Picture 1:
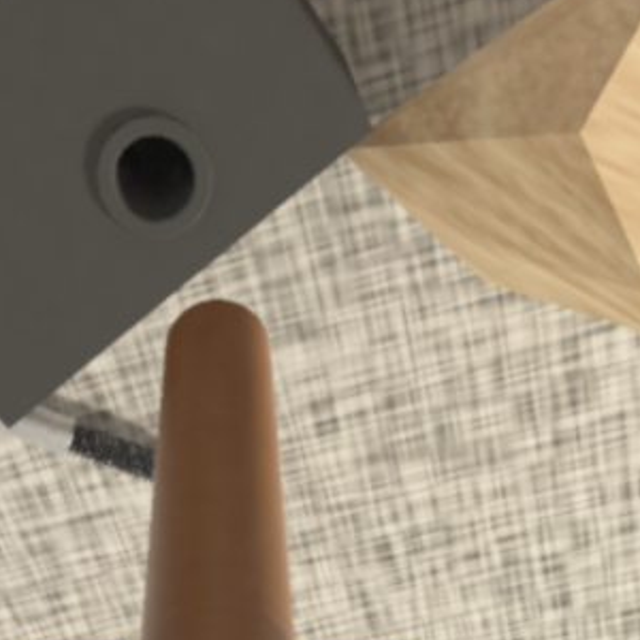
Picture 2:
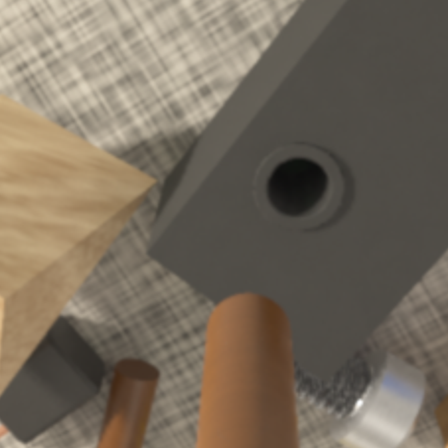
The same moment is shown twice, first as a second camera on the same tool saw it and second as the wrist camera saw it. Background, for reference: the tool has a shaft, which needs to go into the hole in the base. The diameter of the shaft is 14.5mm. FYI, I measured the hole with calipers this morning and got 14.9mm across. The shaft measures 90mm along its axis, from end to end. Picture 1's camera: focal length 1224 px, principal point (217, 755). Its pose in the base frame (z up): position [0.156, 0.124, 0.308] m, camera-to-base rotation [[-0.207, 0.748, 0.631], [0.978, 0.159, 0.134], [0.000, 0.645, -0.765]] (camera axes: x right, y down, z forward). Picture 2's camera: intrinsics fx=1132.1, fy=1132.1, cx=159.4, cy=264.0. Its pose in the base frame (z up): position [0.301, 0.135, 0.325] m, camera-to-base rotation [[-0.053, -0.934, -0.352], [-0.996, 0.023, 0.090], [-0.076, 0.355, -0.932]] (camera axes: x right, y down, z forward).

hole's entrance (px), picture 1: (154, 179)
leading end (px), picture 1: (217, 351)
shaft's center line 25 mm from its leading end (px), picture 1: (217, 433)
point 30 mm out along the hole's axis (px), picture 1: (146, 230)
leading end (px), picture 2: (248, 331)
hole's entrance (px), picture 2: (298, 188)
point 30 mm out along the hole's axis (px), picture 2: (304, 229)
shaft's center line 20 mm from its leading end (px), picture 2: (248, 384)
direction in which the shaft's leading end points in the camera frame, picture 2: [0.08, -0.36, 0.93]
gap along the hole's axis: 79.2 mm
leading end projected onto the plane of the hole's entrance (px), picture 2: (249, 195)
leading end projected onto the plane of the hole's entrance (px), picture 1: (217, 185)

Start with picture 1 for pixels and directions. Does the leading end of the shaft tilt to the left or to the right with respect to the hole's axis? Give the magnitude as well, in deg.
0°
